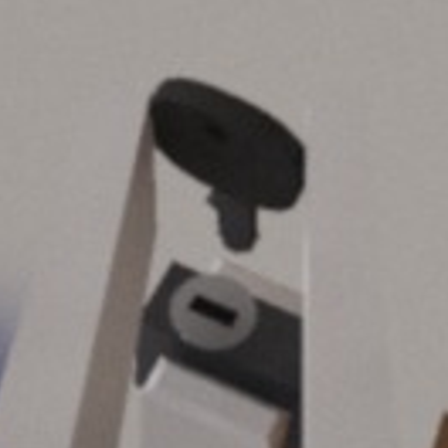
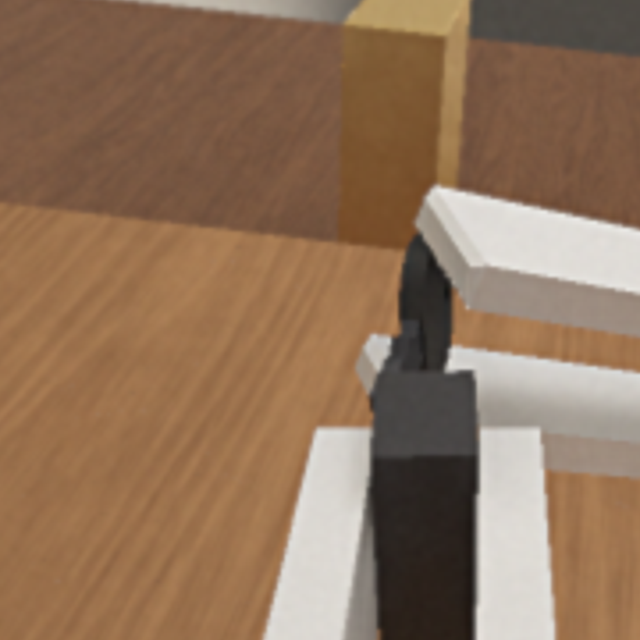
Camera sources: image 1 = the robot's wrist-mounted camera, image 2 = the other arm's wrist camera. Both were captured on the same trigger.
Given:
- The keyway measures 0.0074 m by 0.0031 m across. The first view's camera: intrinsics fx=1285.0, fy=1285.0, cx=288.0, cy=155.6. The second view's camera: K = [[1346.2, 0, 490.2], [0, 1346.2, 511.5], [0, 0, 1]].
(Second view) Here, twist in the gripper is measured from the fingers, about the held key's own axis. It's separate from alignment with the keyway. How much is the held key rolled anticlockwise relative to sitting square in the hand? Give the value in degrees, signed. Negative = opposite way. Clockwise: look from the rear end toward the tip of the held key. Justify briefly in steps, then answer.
Across its tip, its midline runs from (369, 402) to (388, 403)
Square in the fingers, that would run from (369, 399) to (387, 407)
So it's rolled about 26° clockwise
Final answer: -26

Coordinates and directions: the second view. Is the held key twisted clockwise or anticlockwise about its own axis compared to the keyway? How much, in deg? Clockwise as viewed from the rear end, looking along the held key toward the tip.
clockwise, 2°

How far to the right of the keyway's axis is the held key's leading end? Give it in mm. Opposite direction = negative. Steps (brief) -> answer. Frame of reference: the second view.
Tip at (378, 403), keyway at (423, 440)
Gap along the axis ≈ 10.3 mm
Pushed straight in, it lands at (375, 439)
Its miss has a component of 48.1 px to the left
Scale that way ≈ 8.08 px/mm
Offset = 48.1 / 8.08 = 6.0 mm
Final answer: -6.0

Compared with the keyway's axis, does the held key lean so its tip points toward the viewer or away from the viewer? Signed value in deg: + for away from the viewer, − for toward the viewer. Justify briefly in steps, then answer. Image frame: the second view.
Tip at (378, 403)
30 mm back along its center line: (425, 313)
If it were straight, that would be at (386, 316)
The difference has a component of 7.2 px toward the viewer
At about 6.26 px/mm, that's 7.2 / 6.26 = 1.2 mm
Its rear end leans asin(1.2 / 30) = 2° that way, so its tip points away from the viewer
Final answer: 2
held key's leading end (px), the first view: (234, 243)
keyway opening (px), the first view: (213, 310)
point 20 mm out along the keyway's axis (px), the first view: (222, 239)
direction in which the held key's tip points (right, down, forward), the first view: [-0.01, 0.45, 0.90]
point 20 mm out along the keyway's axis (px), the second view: (424, 373)
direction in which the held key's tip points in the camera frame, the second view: [-0.16, 0.52, -0.84]
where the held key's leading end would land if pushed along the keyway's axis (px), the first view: (229, 279)

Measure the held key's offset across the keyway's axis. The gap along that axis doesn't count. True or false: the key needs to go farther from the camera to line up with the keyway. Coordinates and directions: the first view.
False
